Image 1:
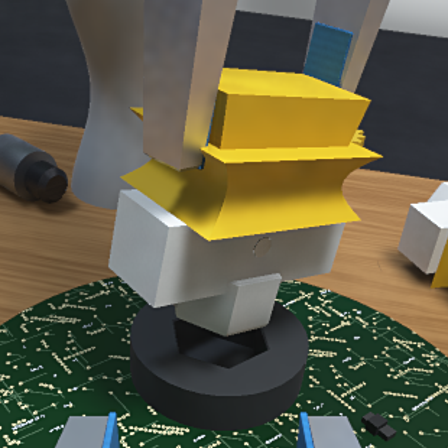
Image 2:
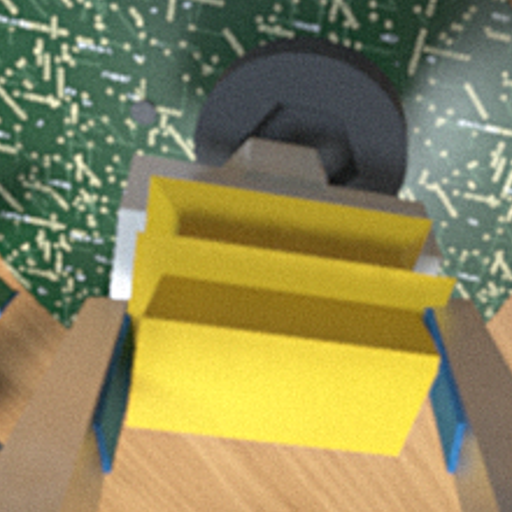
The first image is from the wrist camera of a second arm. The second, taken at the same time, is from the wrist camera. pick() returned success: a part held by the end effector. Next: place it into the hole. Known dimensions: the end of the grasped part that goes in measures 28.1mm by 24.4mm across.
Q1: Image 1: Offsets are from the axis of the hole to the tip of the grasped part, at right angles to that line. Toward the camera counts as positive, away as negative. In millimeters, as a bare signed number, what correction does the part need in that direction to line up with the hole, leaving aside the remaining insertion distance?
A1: -5
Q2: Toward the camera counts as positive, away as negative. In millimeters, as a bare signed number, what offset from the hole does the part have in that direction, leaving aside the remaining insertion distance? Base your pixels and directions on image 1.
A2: 5
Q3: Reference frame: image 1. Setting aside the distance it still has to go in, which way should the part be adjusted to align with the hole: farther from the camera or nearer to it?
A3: Farther
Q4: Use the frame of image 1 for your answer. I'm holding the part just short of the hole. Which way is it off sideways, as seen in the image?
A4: Left.
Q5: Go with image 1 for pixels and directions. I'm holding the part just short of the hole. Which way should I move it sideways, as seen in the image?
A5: Right.
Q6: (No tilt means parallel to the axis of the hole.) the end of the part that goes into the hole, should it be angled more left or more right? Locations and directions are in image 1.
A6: right
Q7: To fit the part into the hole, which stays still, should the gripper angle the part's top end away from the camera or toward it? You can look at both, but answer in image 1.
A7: Angle the top end 7 degrees toward the camera.
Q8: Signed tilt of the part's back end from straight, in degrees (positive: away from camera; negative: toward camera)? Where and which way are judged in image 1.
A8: +7°
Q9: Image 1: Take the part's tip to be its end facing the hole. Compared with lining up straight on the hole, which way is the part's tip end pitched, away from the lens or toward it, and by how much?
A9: Toward the lens, 7°
